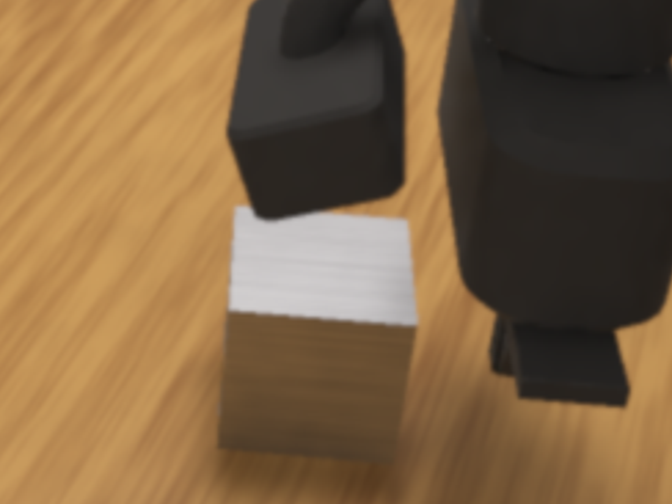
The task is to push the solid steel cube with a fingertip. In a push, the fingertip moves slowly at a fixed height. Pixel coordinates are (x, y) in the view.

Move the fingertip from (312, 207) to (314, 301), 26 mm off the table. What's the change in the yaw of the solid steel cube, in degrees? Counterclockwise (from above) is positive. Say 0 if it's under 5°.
0
